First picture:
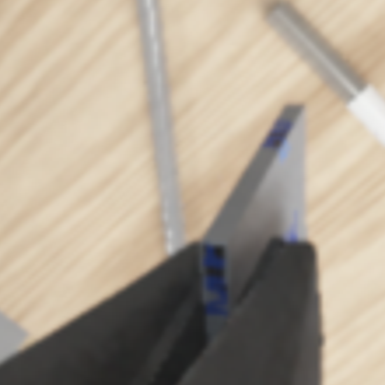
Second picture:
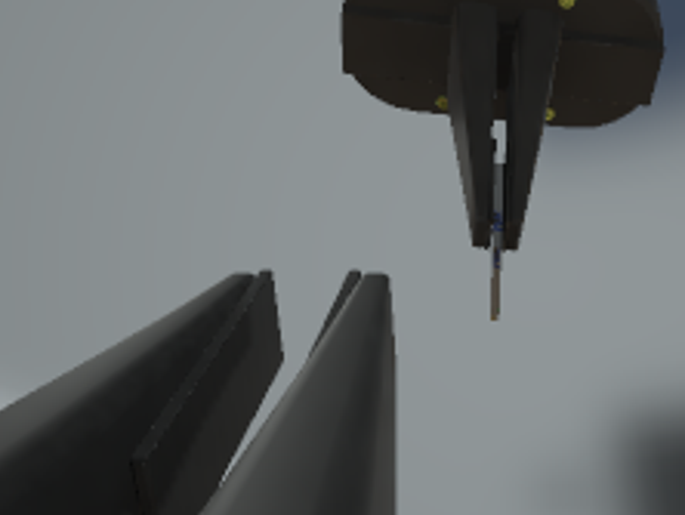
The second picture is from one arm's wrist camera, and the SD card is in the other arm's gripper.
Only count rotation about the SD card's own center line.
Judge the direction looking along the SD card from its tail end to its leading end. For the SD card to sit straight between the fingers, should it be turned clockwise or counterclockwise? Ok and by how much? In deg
counterclockwise, 5°
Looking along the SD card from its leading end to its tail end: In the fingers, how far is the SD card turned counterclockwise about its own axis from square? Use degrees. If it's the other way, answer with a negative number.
5
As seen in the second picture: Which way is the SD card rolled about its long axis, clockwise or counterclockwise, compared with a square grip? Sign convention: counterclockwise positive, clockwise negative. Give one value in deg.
5
